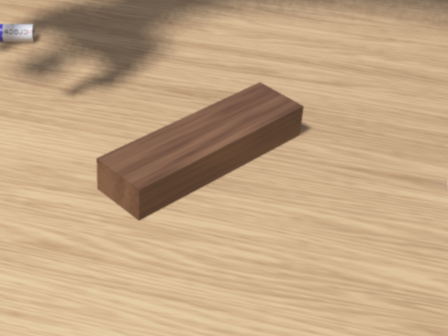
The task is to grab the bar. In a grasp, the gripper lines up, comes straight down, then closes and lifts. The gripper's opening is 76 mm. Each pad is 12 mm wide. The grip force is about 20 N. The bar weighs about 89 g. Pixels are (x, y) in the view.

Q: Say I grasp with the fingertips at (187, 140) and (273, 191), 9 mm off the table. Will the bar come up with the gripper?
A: No
